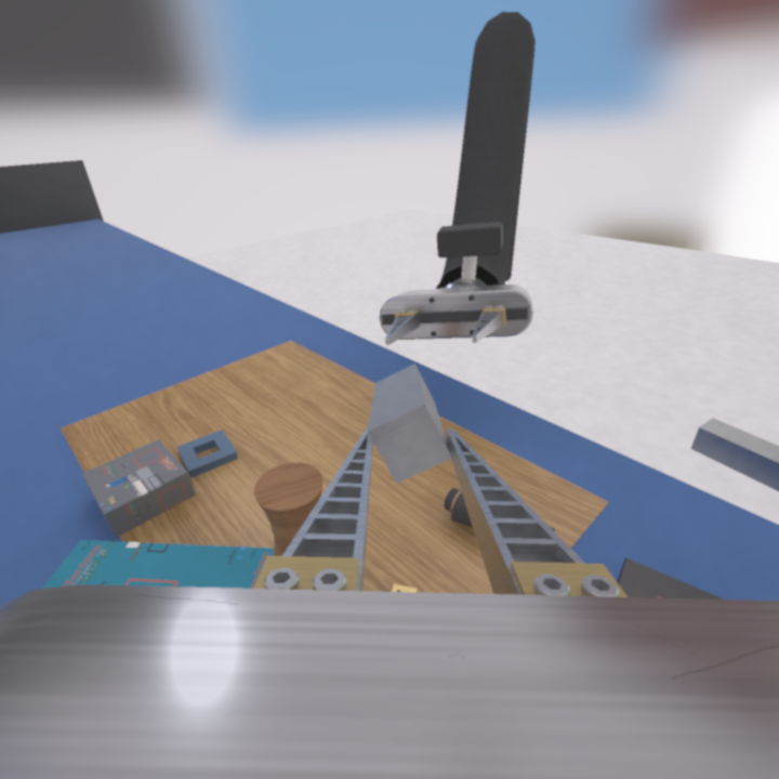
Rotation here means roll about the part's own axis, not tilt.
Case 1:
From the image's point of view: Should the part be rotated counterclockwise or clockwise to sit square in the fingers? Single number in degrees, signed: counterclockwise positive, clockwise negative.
-28
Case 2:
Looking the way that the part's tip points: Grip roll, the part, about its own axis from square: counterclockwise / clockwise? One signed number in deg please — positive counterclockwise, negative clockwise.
28
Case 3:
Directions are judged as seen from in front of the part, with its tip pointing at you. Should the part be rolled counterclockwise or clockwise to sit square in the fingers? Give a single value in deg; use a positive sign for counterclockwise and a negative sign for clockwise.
28
